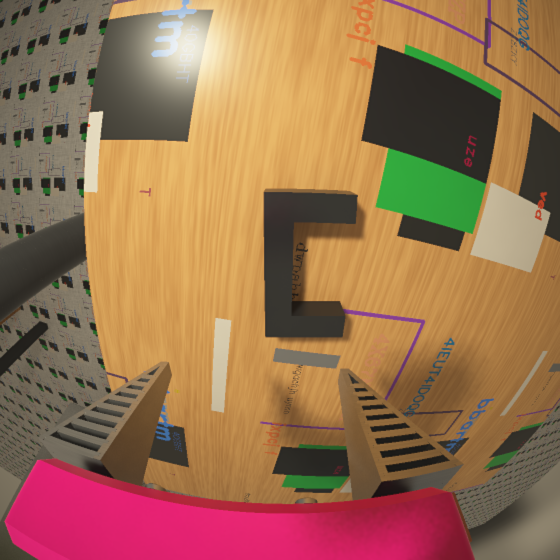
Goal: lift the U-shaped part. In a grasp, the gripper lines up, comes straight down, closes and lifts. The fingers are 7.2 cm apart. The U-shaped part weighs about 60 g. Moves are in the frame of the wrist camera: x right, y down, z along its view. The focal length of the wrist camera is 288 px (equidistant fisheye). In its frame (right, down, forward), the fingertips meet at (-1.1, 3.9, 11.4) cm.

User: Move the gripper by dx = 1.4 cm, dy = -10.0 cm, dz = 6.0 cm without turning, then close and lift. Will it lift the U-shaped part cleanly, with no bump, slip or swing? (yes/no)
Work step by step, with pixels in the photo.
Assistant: Open fingertips: (227, 182) and (340, 185)
Their height above the table: 0.4 cm
Way in: a finger hits the U-shaped part at (345, 194).
Answer: no
